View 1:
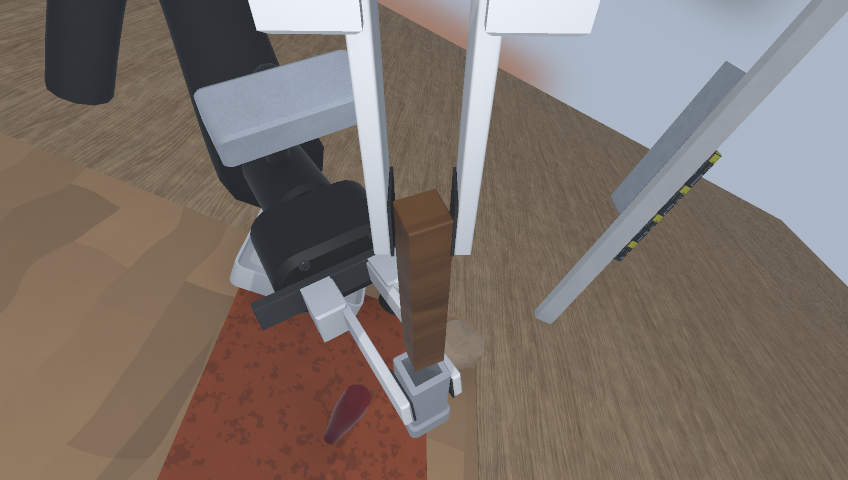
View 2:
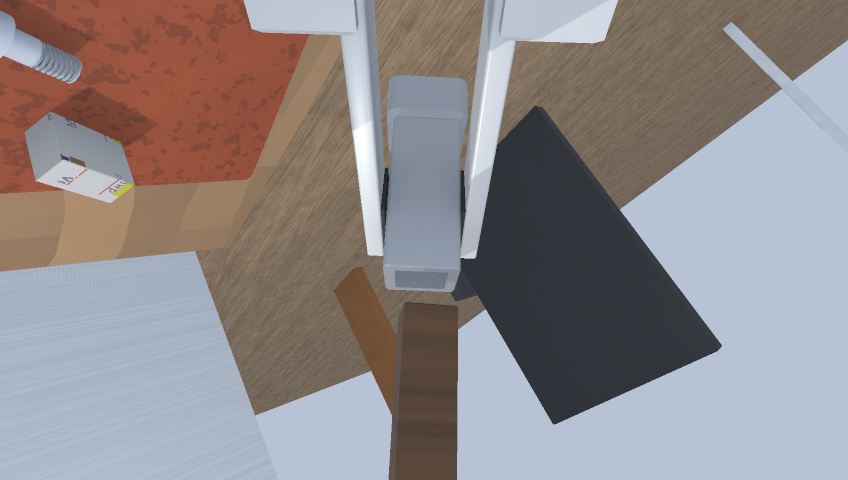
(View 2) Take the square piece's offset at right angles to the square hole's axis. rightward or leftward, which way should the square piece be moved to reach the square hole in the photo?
leftward
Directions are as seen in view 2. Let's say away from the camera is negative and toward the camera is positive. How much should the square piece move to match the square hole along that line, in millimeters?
-1.4 mm
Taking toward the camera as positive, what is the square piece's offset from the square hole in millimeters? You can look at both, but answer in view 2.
1.4 mm
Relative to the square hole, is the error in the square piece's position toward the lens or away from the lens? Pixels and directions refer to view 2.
Toward the lens
